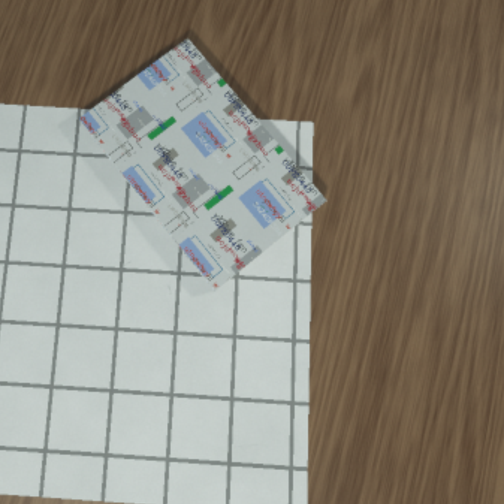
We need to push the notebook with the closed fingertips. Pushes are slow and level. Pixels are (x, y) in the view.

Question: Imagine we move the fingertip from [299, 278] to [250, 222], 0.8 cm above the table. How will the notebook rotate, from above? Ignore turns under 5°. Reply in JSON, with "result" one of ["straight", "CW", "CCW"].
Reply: {"result": "straight"}
